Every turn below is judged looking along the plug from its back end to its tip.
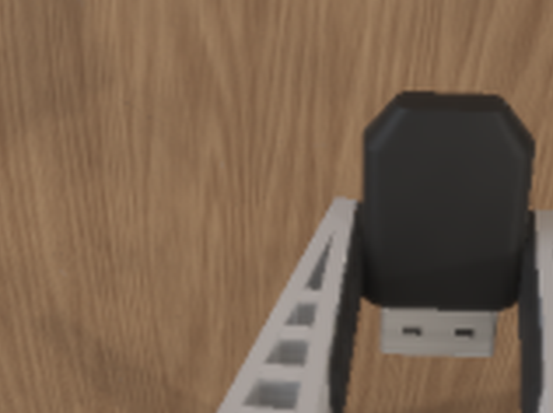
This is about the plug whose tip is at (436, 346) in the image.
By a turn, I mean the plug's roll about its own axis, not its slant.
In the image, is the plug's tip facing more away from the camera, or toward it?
away
